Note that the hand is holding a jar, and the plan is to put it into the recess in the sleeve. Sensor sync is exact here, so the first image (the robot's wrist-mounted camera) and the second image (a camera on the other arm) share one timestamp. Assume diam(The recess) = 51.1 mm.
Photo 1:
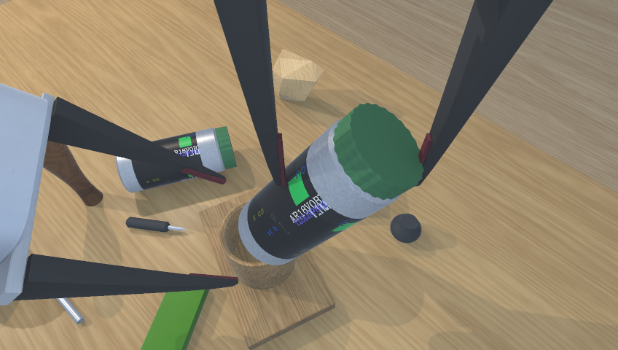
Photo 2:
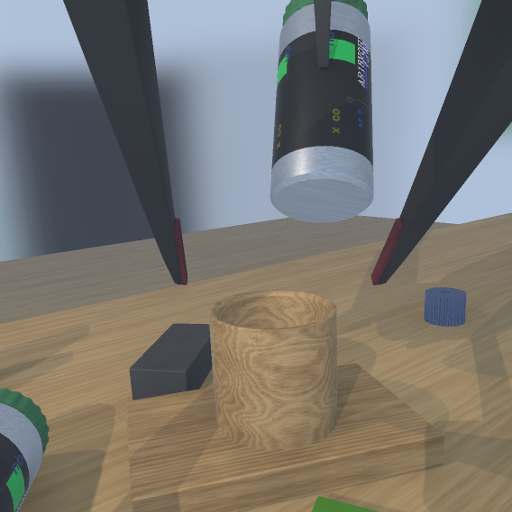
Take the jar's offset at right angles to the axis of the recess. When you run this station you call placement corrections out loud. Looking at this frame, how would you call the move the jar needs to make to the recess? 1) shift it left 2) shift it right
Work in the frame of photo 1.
1
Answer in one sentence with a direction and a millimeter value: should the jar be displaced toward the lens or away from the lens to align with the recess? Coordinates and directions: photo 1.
It should be displaced 25.5 mm away from the lens.
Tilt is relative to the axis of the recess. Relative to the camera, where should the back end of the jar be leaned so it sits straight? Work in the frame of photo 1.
Away from the camera
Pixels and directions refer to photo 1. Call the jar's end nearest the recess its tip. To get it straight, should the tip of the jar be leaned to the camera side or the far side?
Lean it 11° to the camera side.
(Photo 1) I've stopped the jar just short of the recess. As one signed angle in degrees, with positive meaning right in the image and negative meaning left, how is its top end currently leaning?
32°
